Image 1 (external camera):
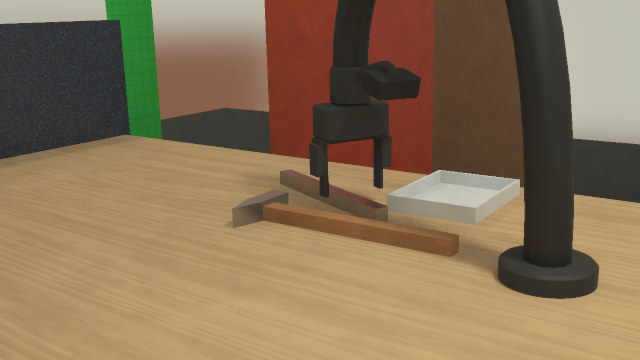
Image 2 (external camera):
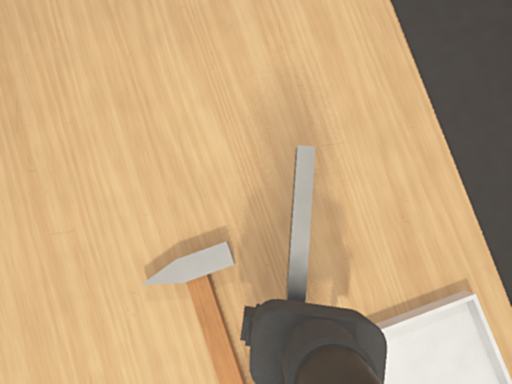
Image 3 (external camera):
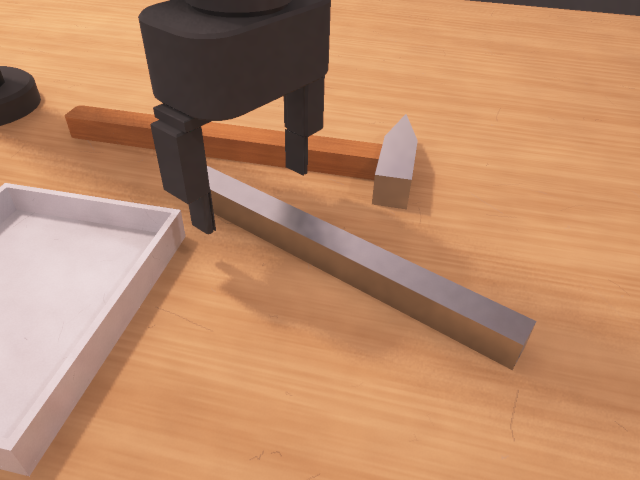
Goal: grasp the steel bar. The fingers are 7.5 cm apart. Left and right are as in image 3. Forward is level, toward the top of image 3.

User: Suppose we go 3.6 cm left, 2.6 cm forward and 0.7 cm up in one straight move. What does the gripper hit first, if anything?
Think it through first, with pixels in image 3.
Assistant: Path of the gripper's tip: (253, 196) to (201, 162)
Height above the table: 2.4 cm to 3.1 cm
Nothing is in the way.
Answer: Nothing
